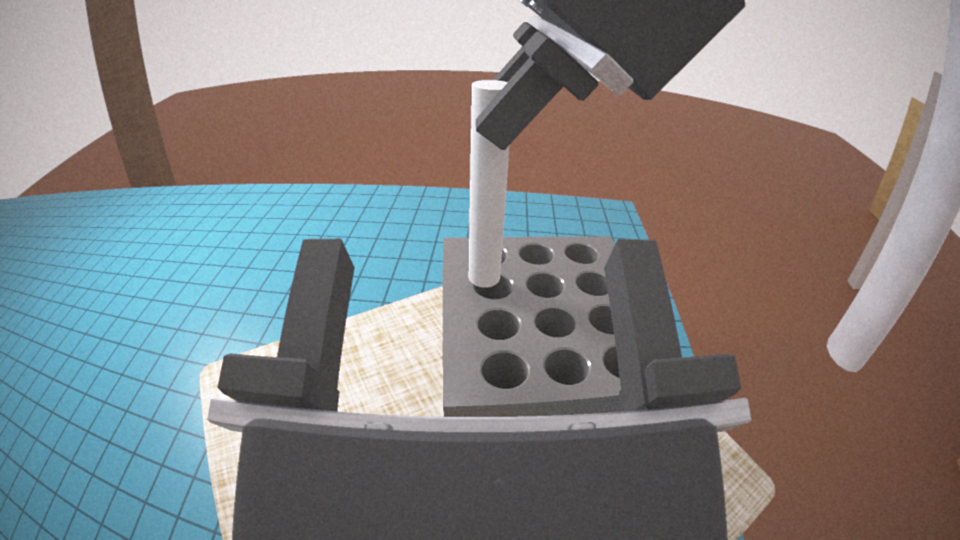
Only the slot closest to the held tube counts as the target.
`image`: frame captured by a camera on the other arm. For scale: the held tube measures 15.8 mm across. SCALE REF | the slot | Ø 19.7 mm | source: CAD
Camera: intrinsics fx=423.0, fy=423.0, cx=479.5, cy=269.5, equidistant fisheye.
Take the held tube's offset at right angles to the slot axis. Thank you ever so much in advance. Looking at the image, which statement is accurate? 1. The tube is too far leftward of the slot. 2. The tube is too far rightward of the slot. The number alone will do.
1
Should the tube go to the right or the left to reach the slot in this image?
The right
